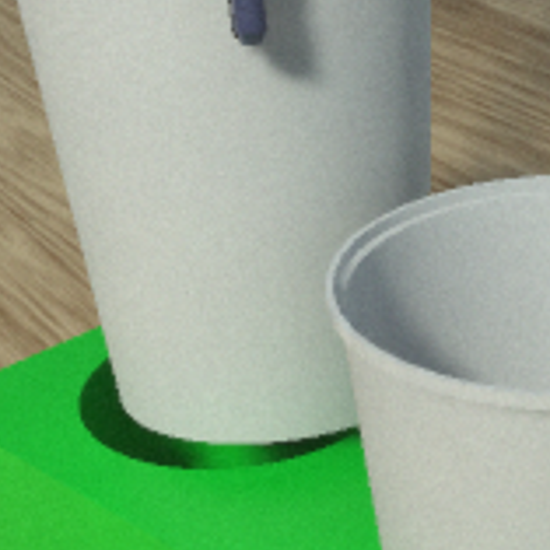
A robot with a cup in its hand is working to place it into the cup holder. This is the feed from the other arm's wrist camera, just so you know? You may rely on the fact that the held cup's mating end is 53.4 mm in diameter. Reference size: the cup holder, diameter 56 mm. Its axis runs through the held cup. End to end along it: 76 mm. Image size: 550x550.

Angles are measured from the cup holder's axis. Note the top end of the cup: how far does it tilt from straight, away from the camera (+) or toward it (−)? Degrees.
6°
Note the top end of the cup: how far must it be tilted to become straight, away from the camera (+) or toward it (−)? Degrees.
-6°
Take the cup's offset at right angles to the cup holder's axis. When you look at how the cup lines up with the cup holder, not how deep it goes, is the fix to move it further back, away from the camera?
Yes
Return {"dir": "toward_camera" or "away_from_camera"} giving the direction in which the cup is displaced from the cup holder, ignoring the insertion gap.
{"dir": "toward_camera"}
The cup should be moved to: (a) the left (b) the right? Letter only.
a
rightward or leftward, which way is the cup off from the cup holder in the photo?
rightward
